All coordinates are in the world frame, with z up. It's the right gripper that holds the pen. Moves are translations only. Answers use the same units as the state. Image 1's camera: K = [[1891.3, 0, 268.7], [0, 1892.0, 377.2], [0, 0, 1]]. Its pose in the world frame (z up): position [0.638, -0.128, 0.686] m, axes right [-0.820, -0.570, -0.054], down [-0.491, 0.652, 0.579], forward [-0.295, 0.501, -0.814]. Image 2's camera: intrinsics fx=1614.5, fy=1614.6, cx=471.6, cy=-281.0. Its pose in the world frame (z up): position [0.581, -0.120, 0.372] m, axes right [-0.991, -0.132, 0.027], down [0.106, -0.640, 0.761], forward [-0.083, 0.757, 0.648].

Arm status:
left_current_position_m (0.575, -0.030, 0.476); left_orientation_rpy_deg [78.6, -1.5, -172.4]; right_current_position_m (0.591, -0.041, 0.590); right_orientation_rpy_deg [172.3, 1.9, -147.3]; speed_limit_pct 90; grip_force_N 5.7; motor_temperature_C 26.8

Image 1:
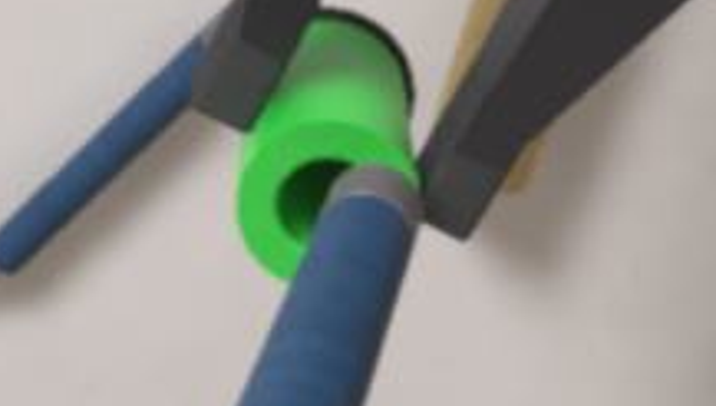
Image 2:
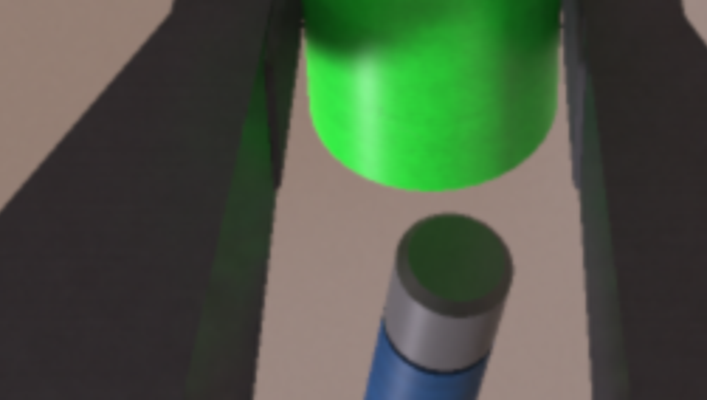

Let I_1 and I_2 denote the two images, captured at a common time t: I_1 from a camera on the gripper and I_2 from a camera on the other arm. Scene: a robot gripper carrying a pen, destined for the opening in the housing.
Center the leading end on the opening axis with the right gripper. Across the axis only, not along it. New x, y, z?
(0.592, -0.033, 0.591)
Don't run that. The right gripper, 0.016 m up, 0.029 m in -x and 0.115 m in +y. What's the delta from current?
(-0.029, 0.115, 0.016)
